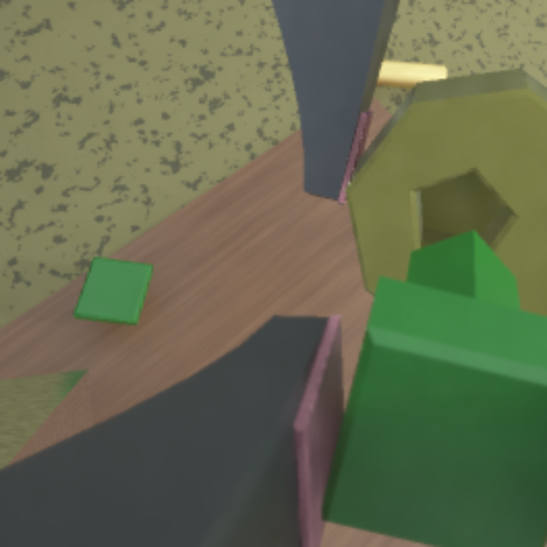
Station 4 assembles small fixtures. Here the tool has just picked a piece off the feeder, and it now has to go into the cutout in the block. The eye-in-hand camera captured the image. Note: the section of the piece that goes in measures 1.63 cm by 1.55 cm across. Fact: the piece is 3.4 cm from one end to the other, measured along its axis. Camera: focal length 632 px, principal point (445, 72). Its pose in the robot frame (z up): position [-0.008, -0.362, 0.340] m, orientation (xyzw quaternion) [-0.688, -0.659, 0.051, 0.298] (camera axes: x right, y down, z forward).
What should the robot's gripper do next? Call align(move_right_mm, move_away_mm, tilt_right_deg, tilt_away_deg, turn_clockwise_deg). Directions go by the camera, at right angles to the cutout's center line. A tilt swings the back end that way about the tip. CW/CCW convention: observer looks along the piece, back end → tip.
align(0.0, 0.0, 0, 0, 0)
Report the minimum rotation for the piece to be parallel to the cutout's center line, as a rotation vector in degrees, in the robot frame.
[0, 0, 0]
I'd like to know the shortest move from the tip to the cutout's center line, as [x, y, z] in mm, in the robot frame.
[0.0, 0.0, 0.0]
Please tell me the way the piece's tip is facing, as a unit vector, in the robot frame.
[-0.65, 0.35, -0.67]
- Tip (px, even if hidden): (459, 275)
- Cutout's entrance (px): (459, 220)
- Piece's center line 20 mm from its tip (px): (457, 365)
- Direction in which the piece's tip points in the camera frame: [0.03, -0.23, 0.97]
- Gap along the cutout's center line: 18.5 mm
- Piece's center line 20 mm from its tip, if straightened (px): (458, 365)
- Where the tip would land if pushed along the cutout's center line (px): (459, 220)
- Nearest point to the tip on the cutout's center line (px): (459, 276)
